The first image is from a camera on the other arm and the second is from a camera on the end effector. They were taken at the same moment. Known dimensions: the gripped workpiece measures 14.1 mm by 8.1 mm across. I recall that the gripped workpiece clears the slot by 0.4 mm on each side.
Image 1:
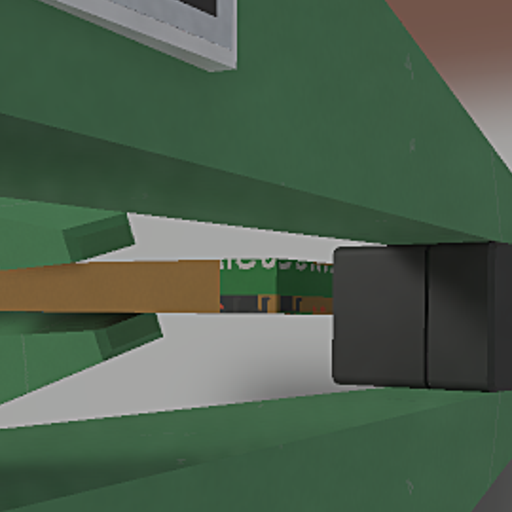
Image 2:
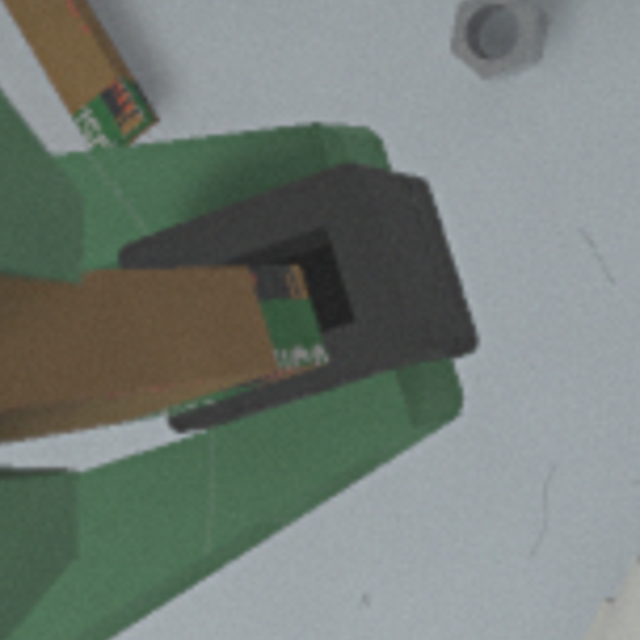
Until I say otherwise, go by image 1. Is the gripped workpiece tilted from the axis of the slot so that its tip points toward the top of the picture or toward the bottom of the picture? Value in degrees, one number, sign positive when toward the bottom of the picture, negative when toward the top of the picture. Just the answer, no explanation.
0
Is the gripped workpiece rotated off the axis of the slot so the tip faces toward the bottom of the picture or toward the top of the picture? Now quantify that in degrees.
0°
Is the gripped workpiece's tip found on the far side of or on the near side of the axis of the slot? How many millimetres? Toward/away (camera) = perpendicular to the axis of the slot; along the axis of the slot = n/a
far side, 2 mm
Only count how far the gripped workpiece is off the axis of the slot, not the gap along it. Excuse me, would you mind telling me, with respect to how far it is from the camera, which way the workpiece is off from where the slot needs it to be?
Too far from the camera
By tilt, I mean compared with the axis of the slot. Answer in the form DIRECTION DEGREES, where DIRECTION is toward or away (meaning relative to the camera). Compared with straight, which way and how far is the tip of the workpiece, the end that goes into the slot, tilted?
away 4
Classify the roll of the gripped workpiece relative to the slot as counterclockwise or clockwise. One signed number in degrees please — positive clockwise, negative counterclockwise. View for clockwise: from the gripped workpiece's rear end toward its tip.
0
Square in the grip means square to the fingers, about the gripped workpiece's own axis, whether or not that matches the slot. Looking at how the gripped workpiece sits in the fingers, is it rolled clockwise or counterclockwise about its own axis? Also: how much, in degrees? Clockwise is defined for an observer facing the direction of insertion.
counterclockwise, 19°
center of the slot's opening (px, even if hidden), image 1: x=388, y=316
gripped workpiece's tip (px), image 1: x=308, y=287
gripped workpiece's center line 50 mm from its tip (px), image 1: x=74, y=288
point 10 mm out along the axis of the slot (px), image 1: x=332, y=315
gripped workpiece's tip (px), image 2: x=237, y=341
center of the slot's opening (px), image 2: x=263, y=300
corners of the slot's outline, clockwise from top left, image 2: x=173, y=279, x=325, y=225, x=356, y=321, x=202, y=373
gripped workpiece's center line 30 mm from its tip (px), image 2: x=64, y=359
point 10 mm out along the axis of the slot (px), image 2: x=225, y=300
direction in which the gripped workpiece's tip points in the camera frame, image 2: [0.48, -0.06, 0.88]
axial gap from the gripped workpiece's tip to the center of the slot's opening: 17 mm
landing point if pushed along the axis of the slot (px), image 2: x=299, y=338
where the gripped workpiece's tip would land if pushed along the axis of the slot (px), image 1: x=397, y=286
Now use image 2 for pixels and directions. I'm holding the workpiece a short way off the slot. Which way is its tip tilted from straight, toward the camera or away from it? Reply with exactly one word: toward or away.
toward
